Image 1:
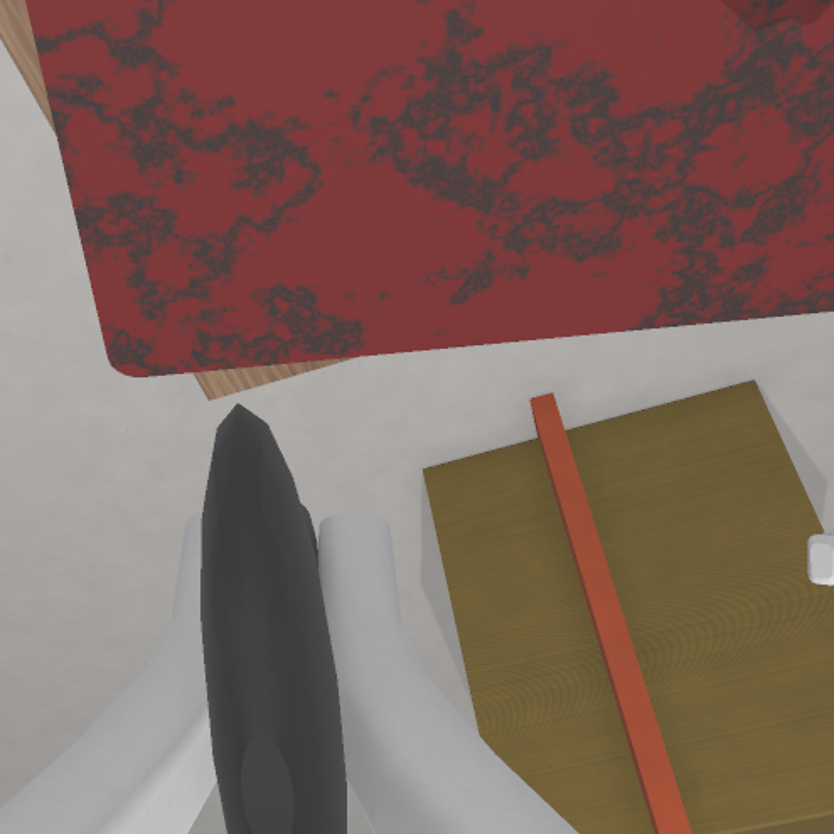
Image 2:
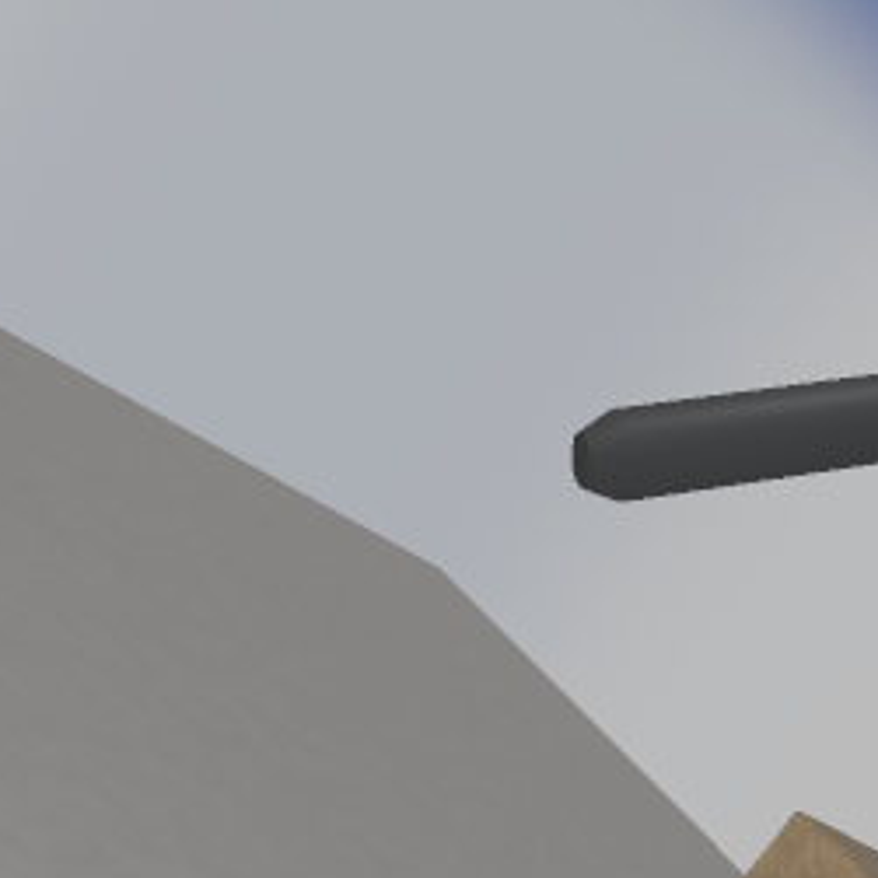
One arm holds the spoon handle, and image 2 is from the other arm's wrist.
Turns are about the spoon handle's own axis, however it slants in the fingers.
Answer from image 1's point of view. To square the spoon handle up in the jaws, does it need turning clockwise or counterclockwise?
clockwise

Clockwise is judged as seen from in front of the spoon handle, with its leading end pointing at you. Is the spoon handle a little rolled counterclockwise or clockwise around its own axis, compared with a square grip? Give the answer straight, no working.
clockwise

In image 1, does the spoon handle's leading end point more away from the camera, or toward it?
away

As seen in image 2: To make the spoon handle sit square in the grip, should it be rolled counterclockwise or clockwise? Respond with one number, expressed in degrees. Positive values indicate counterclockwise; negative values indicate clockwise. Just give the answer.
8.7

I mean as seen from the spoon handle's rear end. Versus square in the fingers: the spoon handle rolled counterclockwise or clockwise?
counterclockwise
